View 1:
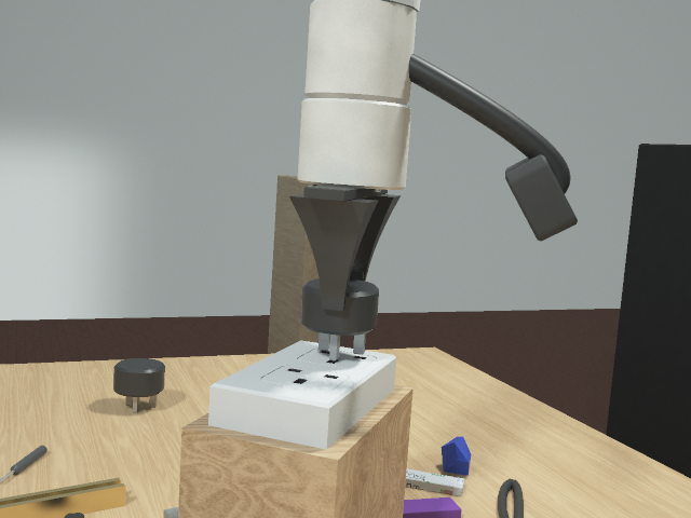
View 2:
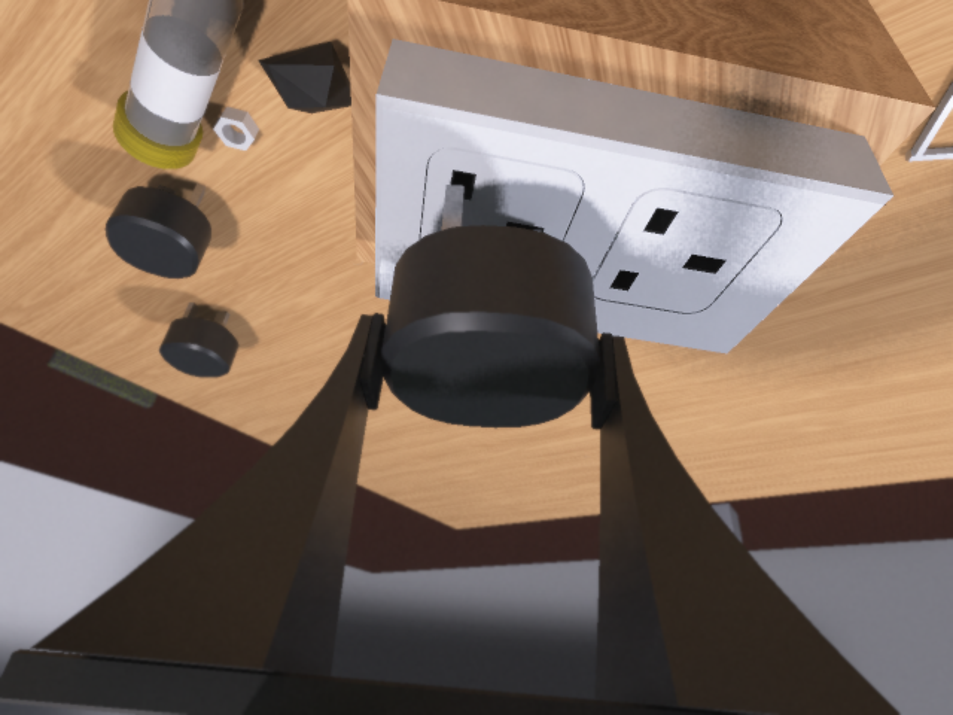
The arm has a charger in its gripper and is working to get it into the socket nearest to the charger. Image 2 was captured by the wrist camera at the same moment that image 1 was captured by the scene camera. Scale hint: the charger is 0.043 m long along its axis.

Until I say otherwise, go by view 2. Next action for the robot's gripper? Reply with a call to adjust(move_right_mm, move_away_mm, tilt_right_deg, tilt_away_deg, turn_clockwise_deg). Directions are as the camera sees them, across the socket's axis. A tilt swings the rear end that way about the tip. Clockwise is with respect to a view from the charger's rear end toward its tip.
adjust(0.1, -0.1, -2, 0, 7)
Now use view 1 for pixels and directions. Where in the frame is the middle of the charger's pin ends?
[337, 355]
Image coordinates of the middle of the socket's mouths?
[337, 358]
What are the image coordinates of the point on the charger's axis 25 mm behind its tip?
[339, 315]
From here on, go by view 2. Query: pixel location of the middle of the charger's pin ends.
[493, 232]
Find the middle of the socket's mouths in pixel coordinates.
[493, 227]
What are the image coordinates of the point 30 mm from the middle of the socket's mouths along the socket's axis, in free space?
[486, 325]
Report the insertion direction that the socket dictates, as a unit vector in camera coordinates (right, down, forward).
[0.07, -0.84, 0.53]
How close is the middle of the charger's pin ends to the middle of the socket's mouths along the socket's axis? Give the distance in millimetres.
1.6 mm
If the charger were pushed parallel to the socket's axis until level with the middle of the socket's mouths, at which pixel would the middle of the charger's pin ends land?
[493, 227]
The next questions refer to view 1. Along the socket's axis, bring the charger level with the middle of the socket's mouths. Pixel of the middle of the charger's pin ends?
[337, 358]
